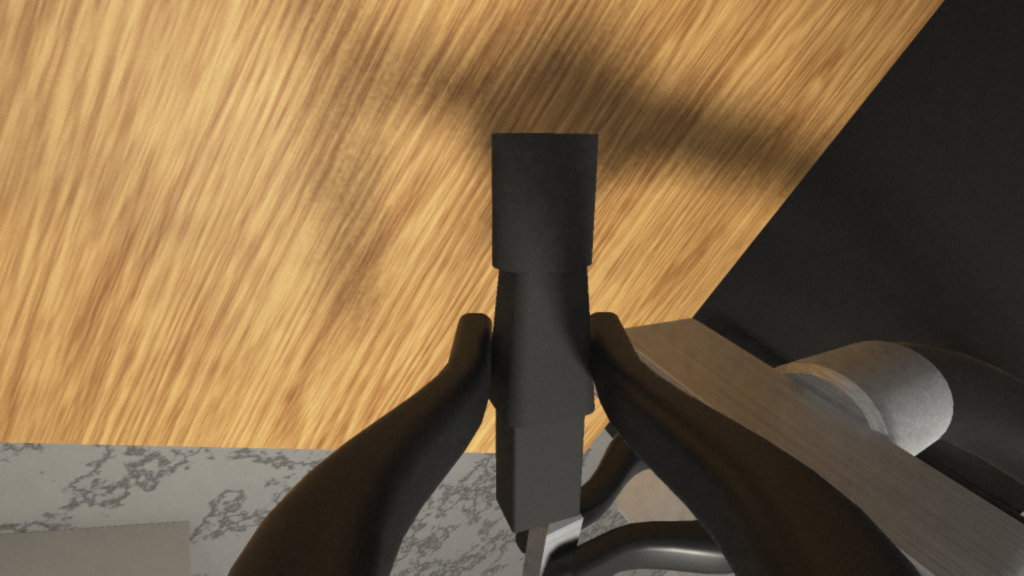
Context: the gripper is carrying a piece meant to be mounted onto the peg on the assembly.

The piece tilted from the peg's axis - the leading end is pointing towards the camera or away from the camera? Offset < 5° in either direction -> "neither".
Towards
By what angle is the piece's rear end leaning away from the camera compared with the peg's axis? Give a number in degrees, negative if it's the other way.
11.1
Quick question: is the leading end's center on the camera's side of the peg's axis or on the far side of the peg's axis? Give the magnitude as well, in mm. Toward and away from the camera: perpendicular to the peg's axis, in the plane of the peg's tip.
Camera's side, 4.6 mm
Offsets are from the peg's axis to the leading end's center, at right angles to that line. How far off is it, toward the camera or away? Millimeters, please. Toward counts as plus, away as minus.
+4.6 mm
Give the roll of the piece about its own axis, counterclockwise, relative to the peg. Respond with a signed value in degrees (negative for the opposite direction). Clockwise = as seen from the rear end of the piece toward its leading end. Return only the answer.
-9.4
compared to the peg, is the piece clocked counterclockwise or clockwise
clockwise
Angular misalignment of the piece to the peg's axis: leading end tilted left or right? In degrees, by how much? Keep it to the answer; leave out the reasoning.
Right, 6.6°
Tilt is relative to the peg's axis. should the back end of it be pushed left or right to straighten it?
right
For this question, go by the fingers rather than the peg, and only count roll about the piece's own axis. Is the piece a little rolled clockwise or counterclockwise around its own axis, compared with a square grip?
Counterclockwise
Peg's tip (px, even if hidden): [558, 510]
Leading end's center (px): [536, 506]
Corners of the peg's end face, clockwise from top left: [541, 510], [566, 499], [574, 510], [549, 522]
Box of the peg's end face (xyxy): [541, 499, 574, 522]
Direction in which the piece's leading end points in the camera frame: [-0.01, 0.96, 0.29]
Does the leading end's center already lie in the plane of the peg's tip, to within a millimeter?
No
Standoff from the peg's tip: 5.6 mm
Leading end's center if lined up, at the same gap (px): [561, 491]
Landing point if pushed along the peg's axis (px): [533, 525]
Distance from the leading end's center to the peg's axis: 6.2 mm
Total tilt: 12.9°
